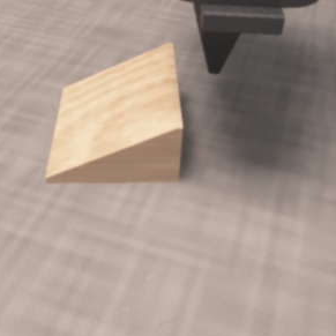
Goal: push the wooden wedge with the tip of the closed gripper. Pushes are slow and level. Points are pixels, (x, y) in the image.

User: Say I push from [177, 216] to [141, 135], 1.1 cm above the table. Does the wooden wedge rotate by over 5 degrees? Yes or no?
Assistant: No
